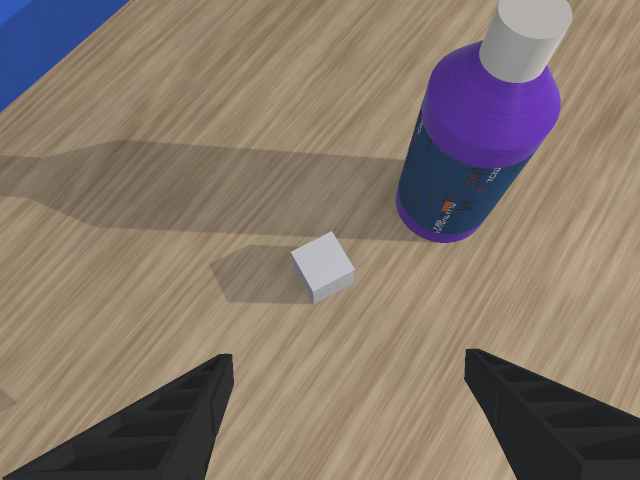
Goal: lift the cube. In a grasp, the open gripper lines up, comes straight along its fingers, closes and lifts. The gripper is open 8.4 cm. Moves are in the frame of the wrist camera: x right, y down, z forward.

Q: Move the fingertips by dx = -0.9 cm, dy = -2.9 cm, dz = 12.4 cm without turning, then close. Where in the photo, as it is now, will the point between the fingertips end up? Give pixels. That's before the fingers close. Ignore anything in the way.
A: [322, 266]

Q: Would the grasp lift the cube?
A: Yes

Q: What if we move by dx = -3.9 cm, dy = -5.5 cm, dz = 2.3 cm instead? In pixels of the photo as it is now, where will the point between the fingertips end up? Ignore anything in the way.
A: [251, 218]

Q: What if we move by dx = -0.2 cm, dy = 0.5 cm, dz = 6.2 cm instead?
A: [336, 344]

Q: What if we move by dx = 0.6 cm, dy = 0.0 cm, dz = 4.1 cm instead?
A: [356, 342]

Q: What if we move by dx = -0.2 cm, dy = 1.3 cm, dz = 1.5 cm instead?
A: [342, 389]
